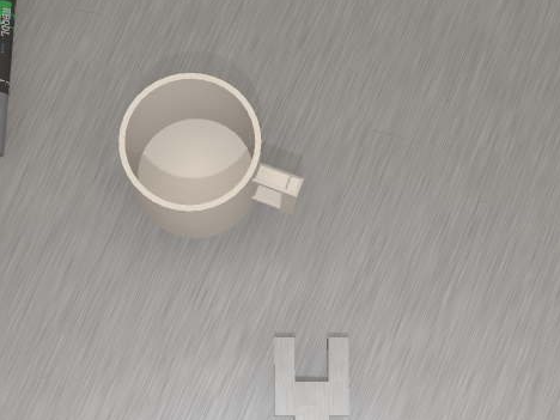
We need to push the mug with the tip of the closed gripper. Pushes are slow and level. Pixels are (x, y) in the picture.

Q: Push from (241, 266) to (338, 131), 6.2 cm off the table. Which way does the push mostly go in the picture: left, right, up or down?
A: up

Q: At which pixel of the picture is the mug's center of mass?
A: (202, 165)

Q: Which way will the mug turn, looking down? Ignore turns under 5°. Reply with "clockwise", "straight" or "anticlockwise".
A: anticlockwise
